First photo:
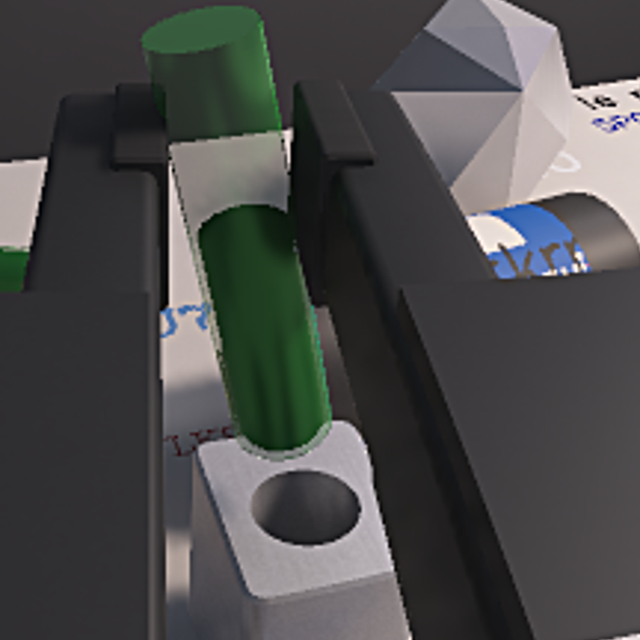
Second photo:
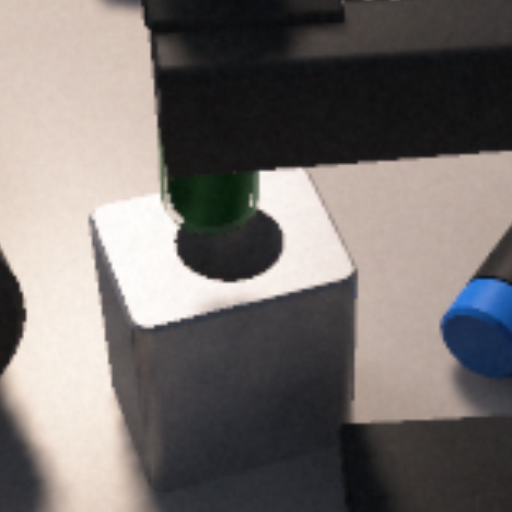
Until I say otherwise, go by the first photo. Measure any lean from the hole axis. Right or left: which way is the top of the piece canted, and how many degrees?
Left, 12 degrees

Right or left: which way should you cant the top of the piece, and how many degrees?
Right, 12 degrees

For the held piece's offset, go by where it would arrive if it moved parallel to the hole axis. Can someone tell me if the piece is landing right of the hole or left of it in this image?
It's landing left of it.

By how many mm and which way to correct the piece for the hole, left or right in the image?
4.4 mm right

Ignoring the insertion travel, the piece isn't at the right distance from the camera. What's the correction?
Bring it closer to the camera.

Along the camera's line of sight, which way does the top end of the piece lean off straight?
Toward the camera
